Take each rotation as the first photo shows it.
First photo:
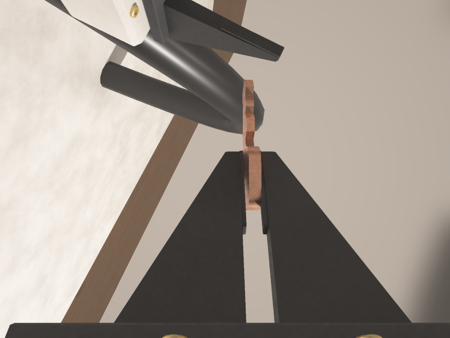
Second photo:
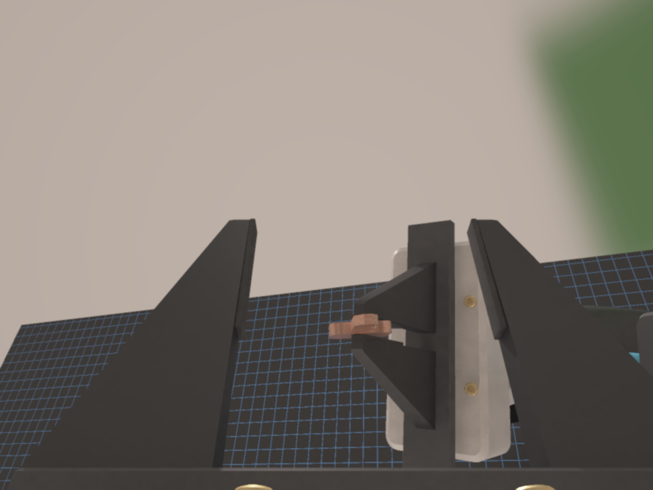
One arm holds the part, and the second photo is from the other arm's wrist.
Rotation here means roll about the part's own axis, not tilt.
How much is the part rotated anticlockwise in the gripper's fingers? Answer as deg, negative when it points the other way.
-6
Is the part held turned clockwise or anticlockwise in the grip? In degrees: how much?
6 deg clockwise
